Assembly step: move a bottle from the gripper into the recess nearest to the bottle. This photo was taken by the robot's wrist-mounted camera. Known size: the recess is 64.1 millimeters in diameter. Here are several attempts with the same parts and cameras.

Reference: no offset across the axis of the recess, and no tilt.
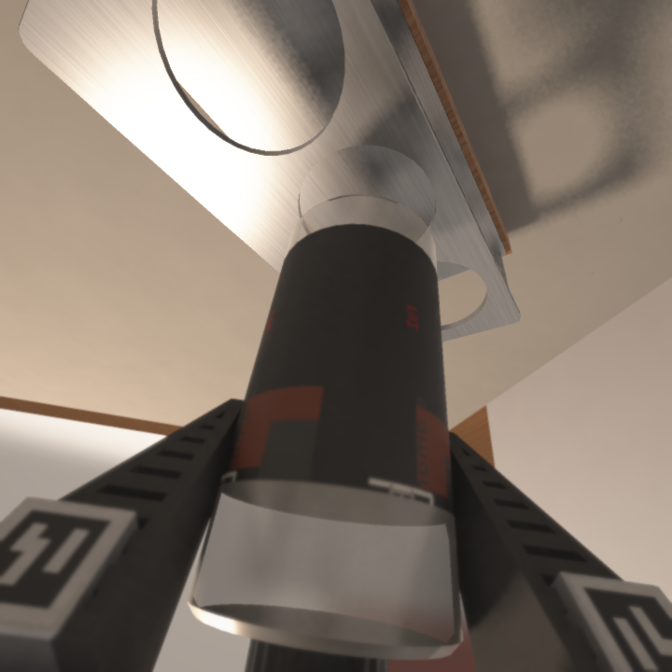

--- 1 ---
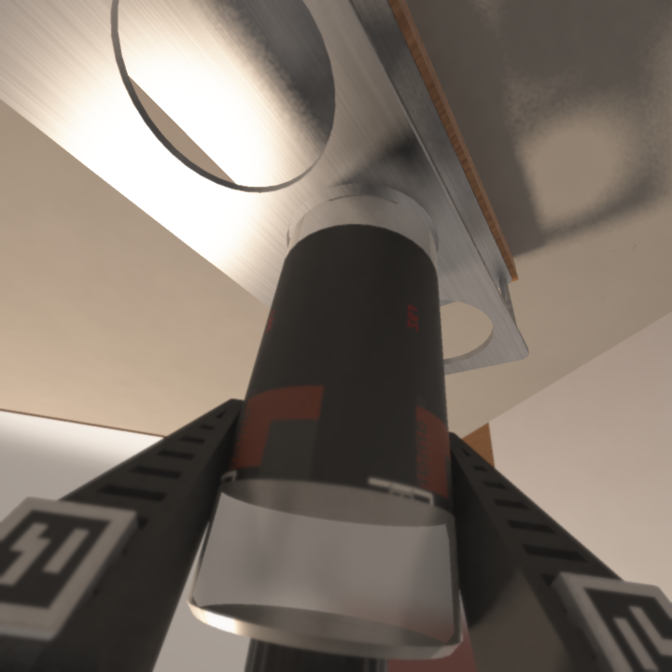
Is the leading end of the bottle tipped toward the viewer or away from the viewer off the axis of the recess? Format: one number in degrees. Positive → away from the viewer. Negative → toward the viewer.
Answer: 0

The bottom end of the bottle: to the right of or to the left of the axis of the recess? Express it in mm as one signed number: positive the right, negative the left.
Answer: +0.4

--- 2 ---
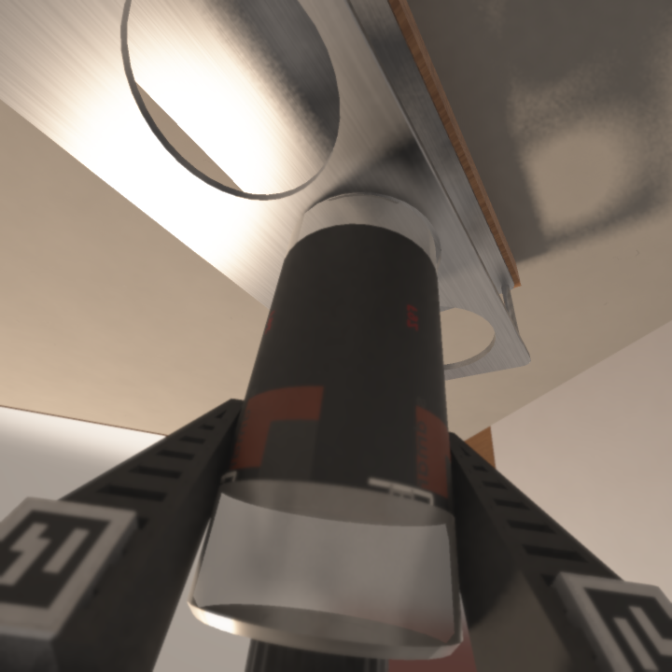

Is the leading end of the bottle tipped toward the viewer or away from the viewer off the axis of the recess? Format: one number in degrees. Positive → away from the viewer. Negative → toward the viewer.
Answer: 0

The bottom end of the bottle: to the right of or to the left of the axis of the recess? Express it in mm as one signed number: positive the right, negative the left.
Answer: -1.4

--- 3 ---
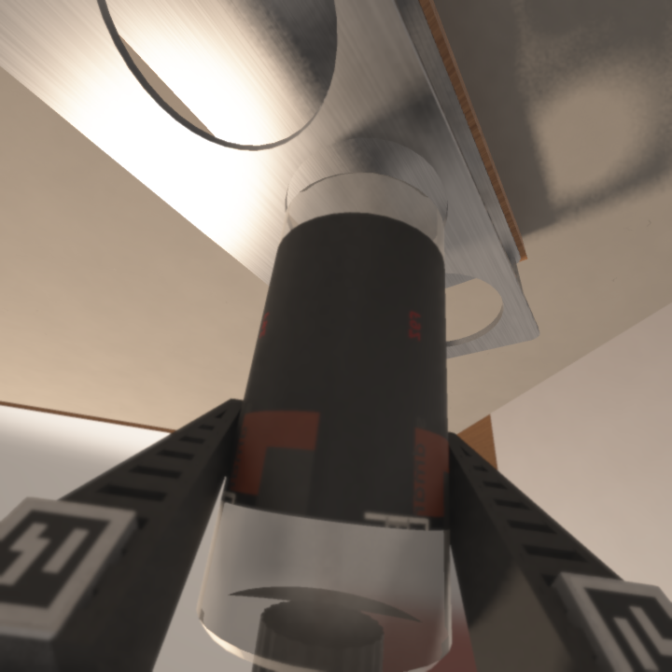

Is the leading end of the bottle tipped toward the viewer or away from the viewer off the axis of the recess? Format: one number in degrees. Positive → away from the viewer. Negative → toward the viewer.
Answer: -9

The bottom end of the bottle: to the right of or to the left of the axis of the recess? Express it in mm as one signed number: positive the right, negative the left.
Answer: -0.1
